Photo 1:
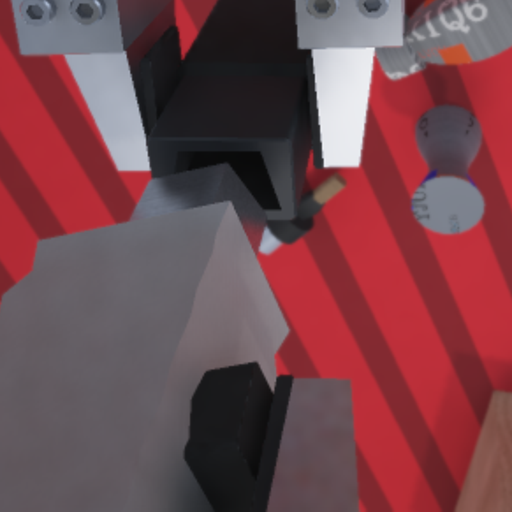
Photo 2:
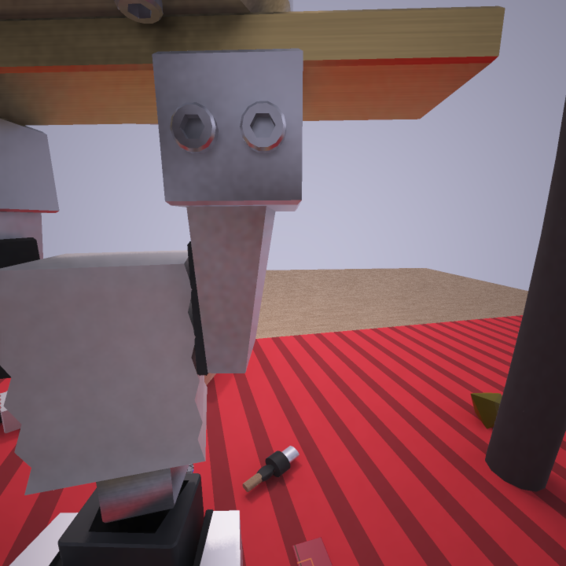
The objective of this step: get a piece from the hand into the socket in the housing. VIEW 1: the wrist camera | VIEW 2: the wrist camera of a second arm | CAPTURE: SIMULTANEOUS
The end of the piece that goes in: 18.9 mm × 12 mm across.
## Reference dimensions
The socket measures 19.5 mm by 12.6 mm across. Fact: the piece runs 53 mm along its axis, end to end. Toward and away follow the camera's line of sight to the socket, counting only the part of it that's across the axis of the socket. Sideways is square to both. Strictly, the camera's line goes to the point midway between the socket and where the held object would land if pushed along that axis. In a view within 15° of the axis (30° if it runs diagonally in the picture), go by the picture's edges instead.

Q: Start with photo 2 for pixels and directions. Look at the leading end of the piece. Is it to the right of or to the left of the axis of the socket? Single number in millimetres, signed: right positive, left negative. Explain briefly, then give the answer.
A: Leading end at (145, 491), socket at (137, 503)
Gap along the axis ≈ 3.4 mm
Pushed straight in, it lands at (147, 503)
Its miss has a component of 10.6 px right
Scale that way ≈ 5.3 px/mm
Offset = 10.6 / 5.3 = 2.0 mm
Answer: 2.0

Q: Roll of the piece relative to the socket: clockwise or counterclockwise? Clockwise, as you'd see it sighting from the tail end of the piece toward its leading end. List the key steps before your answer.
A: Across its leading end, its midline runs from (102, 499) to (186, 482)
Matched to the socket, that would run from (107, 490) to (184, 491)
So it's rolled about 15° counterclockwise
Answer: counterclockwise
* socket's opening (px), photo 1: (222, 181)
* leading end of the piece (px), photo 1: (203, 197)
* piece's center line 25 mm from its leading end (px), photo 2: (133, 390)
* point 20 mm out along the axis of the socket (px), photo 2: (126, 426)
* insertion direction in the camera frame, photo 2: [0.01, 0.98, 0.21]
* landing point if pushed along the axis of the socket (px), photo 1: (209, 181)
